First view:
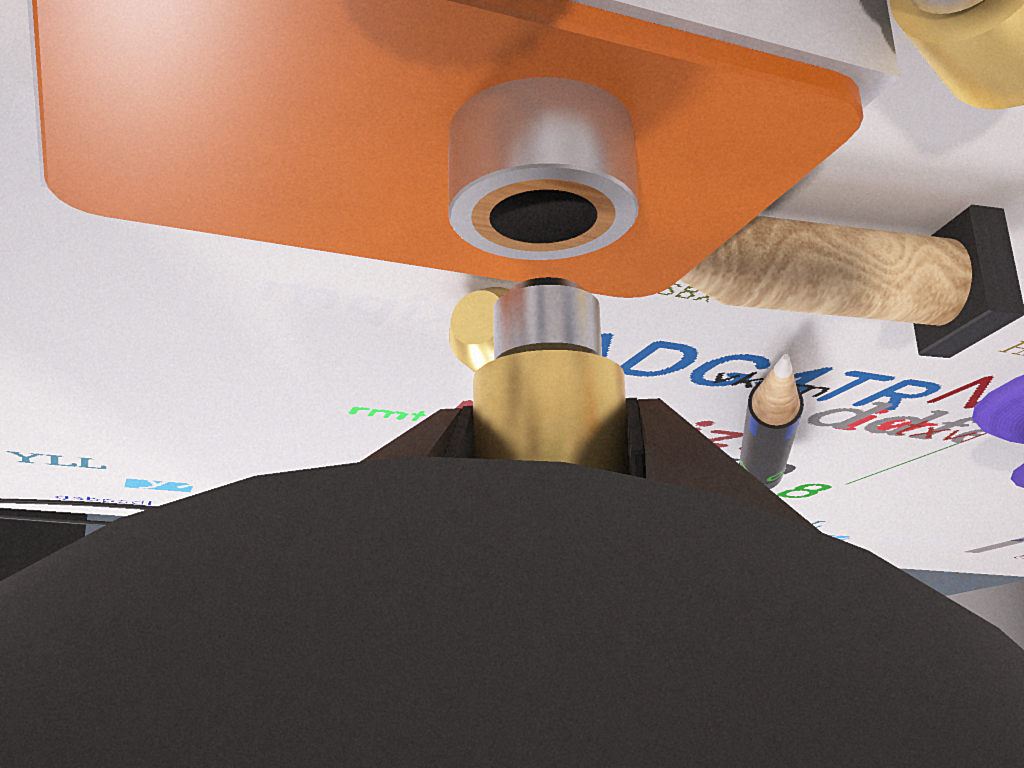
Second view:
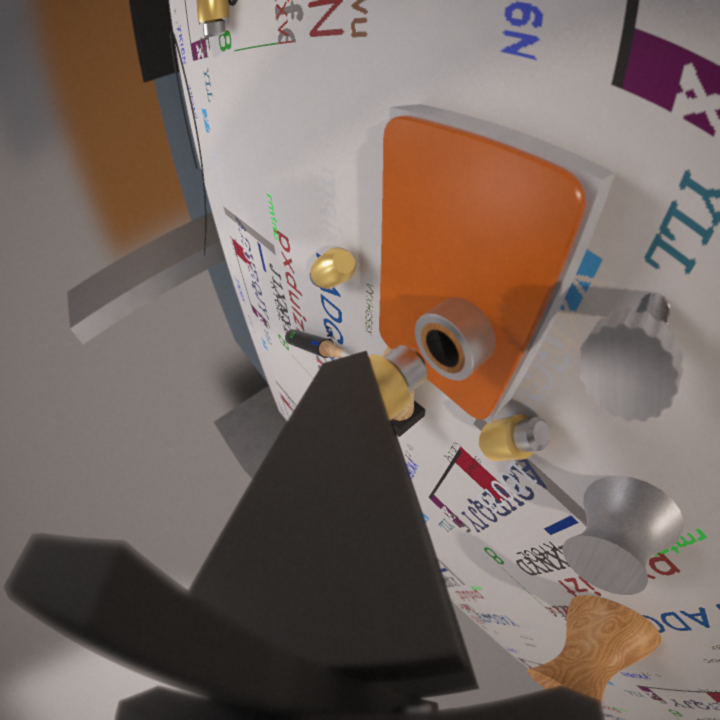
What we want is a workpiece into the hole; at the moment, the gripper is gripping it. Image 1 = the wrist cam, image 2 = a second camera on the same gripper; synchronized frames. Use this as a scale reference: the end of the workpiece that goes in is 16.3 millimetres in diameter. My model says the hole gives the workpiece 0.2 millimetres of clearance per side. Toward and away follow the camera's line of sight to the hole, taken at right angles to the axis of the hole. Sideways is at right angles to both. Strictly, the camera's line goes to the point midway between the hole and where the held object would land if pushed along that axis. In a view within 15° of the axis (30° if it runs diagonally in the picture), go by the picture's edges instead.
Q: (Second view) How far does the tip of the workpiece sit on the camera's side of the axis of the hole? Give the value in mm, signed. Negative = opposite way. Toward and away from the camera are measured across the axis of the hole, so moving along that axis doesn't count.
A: -3.0
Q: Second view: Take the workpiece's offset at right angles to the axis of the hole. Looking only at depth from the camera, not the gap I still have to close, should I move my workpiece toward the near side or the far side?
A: Toward the near side.
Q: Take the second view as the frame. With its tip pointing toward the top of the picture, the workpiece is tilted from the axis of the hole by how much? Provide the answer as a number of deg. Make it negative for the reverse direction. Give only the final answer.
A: 0
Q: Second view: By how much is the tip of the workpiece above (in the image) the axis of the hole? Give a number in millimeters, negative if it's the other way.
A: 2.5
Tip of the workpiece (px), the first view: [546, 293]
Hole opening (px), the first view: [543, 217]
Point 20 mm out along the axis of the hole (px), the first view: [546, 336]
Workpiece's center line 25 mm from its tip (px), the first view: [550, 448]
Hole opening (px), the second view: [442, 348]
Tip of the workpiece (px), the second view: [415, 360]
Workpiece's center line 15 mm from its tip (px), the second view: [385, 382]
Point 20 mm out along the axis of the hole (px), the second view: [405, 376]
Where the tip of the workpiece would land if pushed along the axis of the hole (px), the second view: [434, 346]
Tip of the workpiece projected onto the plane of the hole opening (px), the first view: [544, 229]
